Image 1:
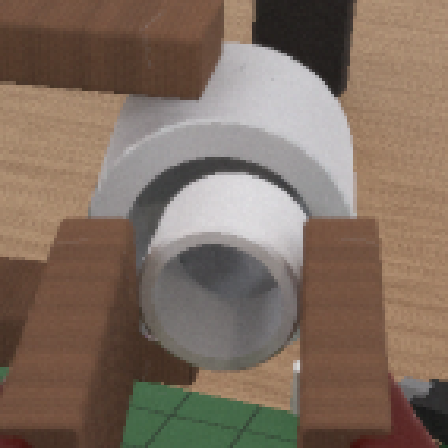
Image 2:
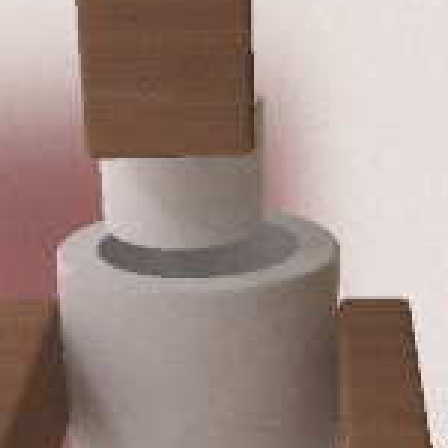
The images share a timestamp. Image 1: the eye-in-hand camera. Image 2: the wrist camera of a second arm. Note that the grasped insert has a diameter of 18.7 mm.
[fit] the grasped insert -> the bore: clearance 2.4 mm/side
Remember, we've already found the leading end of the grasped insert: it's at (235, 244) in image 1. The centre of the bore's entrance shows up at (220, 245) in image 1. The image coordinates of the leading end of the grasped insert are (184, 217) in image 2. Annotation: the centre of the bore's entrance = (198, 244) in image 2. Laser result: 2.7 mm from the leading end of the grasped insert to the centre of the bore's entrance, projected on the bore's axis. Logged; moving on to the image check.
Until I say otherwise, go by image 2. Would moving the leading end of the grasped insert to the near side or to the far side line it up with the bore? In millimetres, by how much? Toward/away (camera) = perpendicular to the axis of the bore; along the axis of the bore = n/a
2.0 mm to the near side
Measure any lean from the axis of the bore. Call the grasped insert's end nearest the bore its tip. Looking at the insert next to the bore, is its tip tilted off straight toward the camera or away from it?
Its tip is tilted off away from the camera.
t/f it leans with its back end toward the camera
true
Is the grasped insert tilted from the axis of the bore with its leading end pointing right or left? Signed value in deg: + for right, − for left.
0.0
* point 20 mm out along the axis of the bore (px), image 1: (209, 327)
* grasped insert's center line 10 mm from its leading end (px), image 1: (223, 284)
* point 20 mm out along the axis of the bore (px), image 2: (191, 70)
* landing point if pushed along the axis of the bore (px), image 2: (185, 240)
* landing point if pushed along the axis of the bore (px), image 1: (237, 234)
